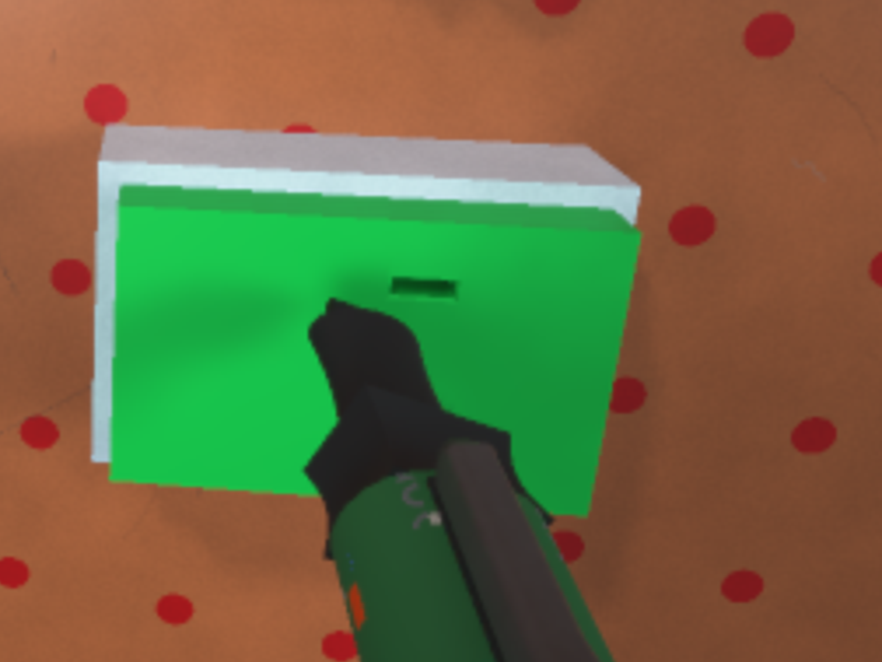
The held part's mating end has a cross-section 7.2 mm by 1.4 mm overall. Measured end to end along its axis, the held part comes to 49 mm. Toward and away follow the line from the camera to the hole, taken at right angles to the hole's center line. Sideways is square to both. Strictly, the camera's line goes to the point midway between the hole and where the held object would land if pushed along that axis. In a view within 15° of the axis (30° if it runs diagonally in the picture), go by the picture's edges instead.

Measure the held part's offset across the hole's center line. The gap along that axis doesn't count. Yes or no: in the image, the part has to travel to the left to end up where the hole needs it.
No

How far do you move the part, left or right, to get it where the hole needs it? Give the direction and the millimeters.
9.4 mm right

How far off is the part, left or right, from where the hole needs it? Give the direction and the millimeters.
9.4 mm left

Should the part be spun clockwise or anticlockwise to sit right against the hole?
anticlockwise

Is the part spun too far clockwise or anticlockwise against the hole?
clockwise

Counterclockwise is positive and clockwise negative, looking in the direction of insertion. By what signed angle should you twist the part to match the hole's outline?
+22°

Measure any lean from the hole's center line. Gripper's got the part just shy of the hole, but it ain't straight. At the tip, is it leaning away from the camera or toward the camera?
Toward

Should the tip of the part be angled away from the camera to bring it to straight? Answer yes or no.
yes

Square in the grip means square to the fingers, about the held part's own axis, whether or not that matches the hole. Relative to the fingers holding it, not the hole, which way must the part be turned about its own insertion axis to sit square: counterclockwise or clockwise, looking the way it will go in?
Counterclockwise

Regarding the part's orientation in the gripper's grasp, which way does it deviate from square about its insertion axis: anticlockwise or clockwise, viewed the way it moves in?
Clockwise
